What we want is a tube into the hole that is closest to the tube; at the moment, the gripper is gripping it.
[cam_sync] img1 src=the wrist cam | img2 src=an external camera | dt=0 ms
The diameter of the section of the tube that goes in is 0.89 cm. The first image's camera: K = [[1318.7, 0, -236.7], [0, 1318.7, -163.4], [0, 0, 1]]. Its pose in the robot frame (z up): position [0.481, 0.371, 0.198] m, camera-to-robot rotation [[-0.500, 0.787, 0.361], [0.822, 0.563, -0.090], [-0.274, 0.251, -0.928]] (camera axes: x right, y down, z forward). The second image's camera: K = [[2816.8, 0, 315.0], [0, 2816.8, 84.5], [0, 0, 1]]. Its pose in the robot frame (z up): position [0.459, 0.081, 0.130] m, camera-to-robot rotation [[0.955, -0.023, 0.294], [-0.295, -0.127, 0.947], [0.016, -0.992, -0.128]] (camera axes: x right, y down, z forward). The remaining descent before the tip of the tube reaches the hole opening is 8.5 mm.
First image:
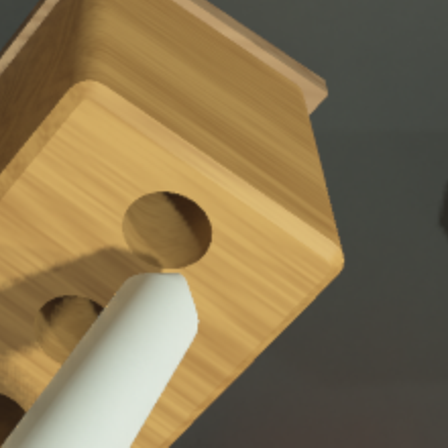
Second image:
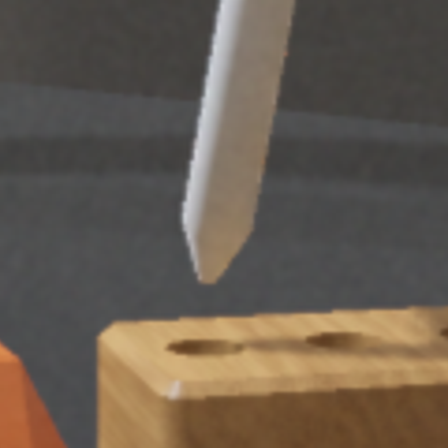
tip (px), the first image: (177, 281)
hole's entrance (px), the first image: (166, 230)
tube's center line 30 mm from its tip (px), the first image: (88, 414)
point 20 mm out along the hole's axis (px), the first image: (168, 330)
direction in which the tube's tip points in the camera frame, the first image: [0.54, -0.14, 0.83]
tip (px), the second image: (207, 279)
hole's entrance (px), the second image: (205, 347)
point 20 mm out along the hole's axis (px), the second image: (207, 193)
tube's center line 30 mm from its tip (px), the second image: (246, 66)
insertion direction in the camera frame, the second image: [-0.02, 0.99, 0.13]
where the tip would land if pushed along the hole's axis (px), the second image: (206, 344)
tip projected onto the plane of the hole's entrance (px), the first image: (175, 241)
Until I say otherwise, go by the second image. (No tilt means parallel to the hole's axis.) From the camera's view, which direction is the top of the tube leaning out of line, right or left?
Right
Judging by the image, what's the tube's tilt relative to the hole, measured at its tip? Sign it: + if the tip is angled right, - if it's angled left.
-9°
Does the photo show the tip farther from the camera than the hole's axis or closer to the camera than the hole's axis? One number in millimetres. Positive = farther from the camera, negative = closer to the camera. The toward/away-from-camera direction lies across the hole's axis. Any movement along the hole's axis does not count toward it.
1.8
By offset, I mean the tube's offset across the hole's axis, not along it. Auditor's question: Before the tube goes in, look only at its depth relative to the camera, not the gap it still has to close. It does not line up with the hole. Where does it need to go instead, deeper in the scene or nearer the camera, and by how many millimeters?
Nearer the camera, 1.8 mm
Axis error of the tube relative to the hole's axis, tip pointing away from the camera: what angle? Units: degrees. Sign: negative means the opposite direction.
15
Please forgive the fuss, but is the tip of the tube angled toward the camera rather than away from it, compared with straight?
No
